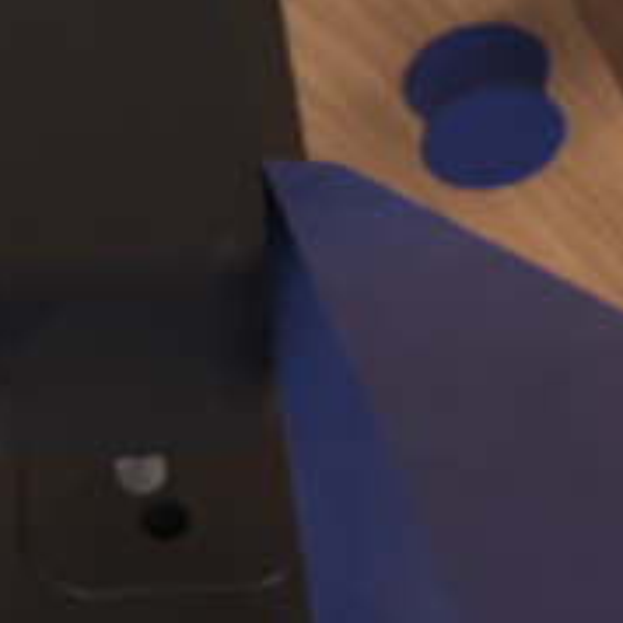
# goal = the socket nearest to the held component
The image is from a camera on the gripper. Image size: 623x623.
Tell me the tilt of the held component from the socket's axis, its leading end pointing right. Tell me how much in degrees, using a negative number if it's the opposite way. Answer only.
6
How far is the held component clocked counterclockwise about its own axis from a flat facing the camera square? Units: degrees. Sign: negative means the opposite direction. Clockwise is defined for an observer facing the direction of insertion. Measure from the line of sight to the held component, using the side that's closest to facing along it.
-7
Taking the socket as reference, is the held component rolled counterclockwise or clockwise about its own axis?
clockwise
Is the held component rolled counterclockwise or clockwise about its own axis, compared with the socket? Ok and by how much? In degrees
2 degrees clockwise
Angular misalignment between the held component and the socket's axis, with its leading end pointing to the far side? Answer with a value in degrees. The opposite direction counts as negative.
1
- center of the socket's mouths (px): [159, 439]
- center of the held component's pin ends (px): [140, 390]
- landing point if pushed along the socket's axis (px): [139, 444]
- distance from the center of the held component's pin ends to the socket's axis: 2.1 mm
